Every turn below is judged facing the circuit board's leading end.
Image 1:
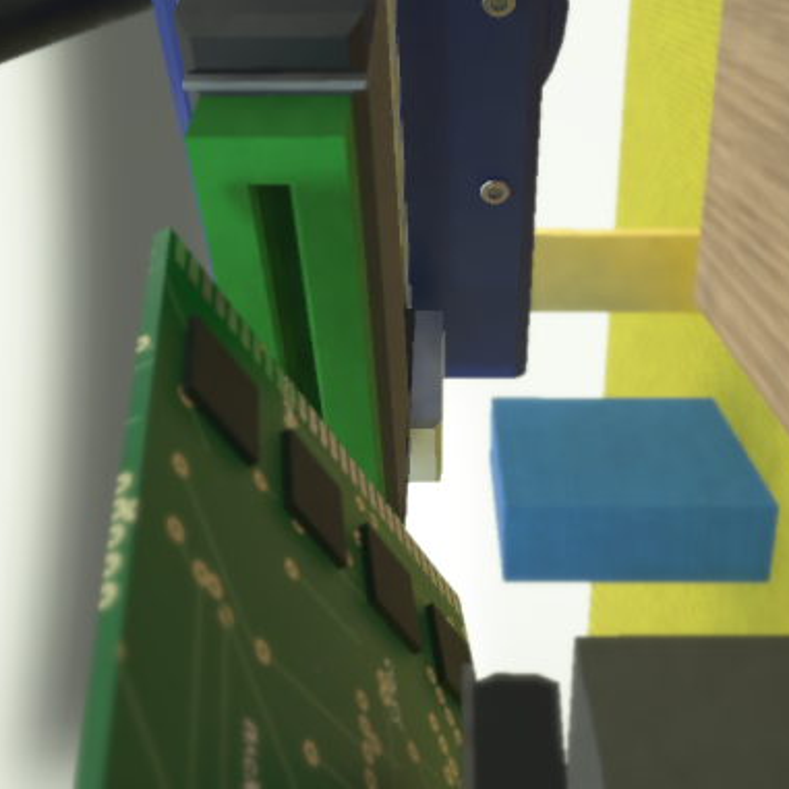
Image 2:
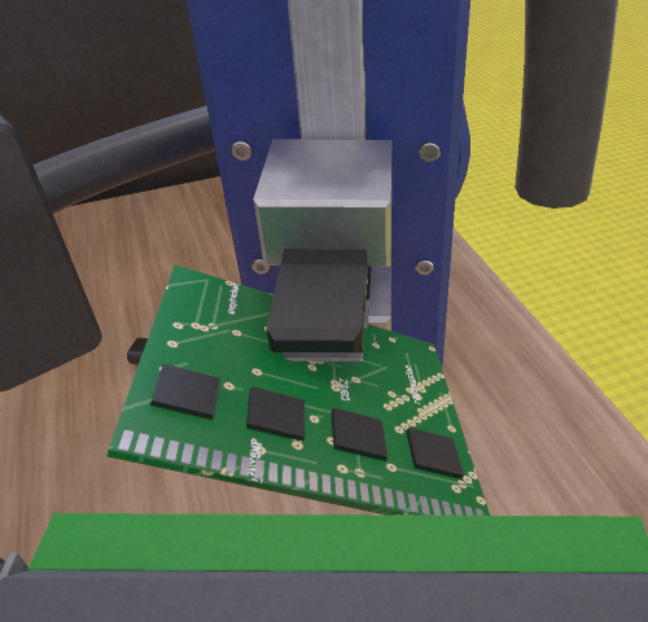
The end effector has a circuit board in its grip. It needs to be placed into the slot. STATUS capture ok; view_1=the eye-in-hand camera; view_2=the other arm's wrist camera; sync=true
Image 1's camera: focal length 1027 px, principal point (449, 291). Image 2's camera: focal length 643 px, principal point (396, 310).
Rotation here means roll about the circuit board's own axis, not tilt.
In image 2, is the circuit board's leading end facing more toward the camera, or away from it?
Toward
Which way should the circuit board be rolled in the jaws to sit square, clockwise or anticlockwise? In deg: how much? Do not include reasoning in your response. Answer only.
Anticlockwise, 25°
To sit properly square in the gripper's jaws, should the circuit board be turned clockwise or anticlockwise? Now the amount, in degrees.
Anticlockwise, 25°
